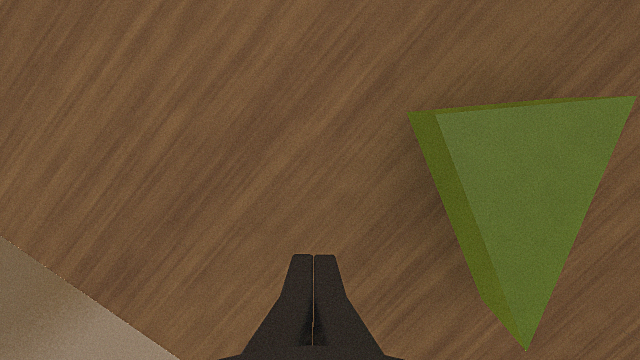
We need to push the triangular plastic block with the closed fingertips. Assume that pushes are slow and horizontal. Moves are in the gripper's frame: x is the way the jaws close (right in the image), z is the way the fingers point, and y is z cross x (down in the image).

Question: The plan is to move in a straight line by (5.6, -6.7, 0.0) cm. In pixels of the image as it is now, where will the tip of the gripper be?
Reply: (471, 111)

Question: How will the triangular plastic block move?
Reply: It slides, and turns clockwise by about 30° (seen from above).

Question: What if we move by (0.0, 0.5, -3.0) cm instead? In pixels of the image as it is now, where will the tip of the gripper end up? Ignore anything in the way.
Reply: (312, 341)

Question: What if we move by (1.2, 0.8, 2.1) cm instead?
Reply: (339, 272)
